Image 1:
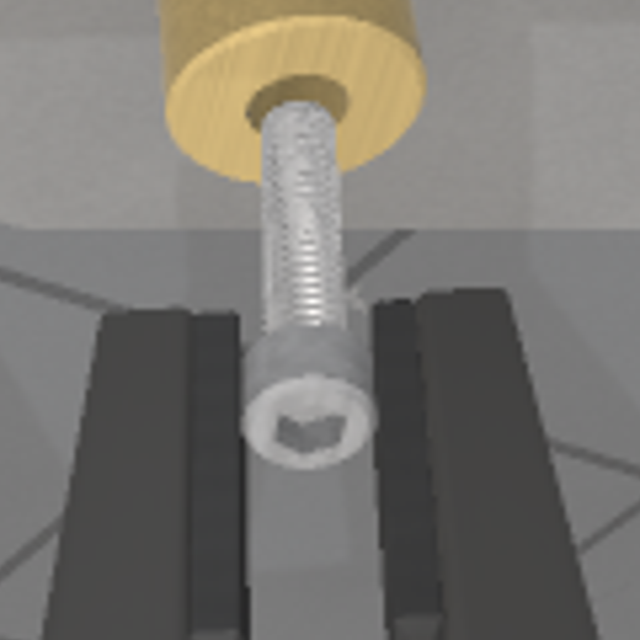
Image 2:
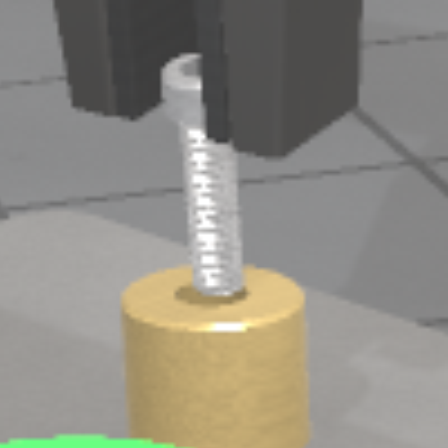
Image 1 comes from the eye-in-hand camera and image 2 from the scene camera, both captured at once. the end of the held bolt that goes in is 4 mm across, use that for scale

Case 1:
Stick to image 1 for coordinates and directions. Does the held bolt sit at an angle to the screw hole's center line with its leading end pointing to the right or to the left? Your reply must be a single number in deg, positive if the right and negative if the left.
4

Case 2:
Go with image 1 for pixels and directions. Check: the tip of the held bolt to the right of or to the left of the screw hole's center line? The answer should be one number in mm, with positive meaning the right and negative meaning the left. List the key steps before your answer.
Leading end at [298, 125], screw hole at [298, 107]
Gap along the axis ≈ 0.4 mm
Pushed straight in, it lands at [297, 118]
Its miss has a component of 2.2 px to the left
Scale that way ≈ 18.77 px/mm
Offset = 2.2 / 18.77 = 0.1 mm
So: -0.1

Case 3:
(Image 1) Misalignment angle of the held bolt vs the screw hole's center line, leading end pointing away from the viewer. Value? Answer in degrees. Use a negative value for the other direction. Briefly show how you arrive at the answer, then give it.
If it were straight, the held bolt would be seen about 54° from end-on
It's seen about 46° from end-on
Its back end leans 54 - 46 = 8° toward the viewer, so its leading end points away from the viewer
So: 8

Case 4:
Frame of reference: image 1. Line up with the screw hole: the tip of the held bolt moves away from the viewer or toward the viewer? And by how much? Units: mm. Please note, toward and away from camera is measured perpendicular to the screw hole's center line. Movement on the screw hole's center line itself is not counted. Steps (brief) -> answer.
Image 1: leading end at [298, 125], screw hole at [298, 107]
Image 2: leading end at [218, 284], screw hole at [211, 293]
Let g be the gap along the axis, d the offset away from image 1's camera, and s the offset to the right in image 1
s ≈ -0.1 mm
In image 1 it looks 0.9 mm out along the axis: 0.8 g + 0.6 d = 0.9
In image 2 it looks 0.6 mm across the axis (right is positive): 0.54 d - 0.84 s = 0.6
Solving: g = 0.4 mm, d = 1.0 mm
So: 1.0 mm toward
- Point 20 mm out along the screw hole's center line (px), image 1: [344, 466]
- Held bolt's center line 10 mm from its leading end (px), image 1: [303, 275]
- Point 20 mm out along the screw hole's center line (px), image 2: [198, 46]
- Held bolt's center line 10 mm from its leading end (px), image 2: [209, 170]
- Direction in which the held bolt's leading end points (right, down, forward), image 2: [0.15, 0.92, 0.37]
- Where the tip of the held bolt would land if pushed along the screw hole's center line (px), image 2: [219, 290]

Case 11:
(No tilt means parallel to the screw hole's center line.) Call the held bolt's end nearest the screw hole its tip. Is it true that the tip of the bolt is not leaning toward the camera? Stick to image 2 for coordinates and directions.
Yes

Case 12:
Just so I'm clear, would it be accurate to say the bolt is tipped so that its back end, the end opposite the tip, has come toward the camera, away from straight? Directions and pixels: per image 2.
Yes

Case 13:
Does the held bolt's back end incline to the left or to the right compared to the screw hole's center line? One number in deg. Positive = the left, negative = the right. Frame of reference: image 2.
1
